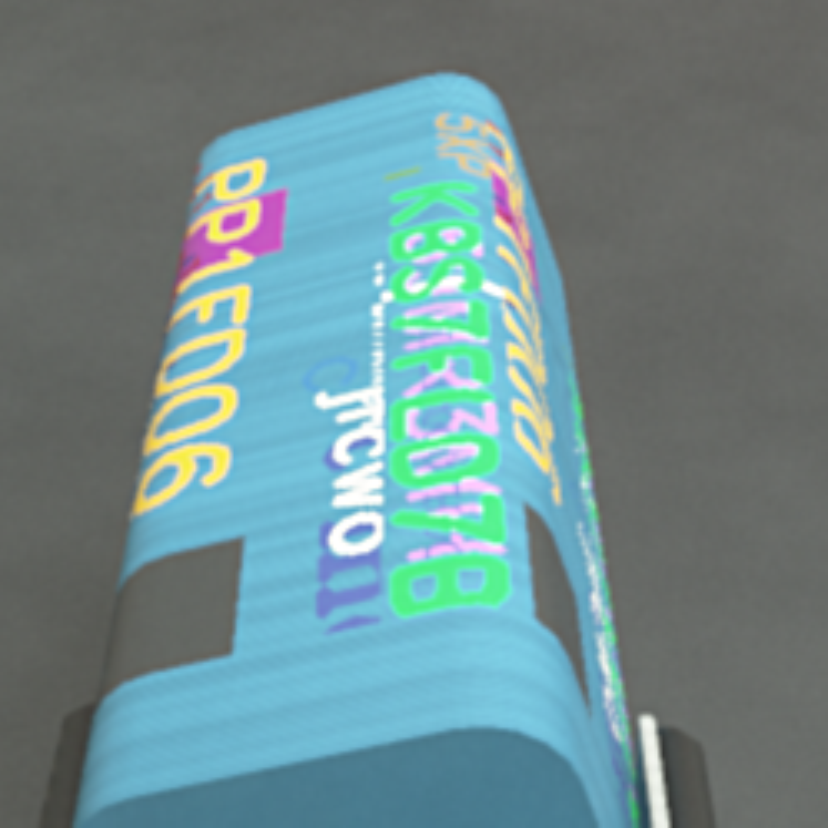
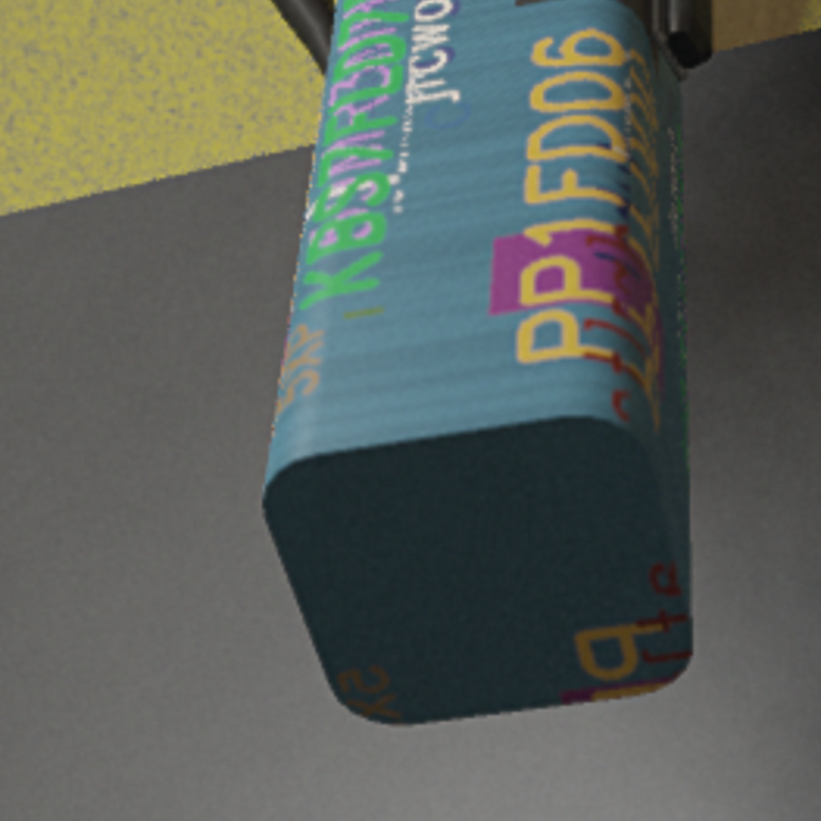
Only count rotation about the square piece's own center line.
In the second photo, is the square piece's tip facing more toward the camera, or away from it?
Toward
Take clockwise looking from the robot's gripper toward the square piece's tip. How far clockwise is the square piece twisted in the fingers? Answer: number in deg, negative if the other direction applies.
-18
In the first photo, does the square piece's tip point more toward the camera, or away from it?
Away
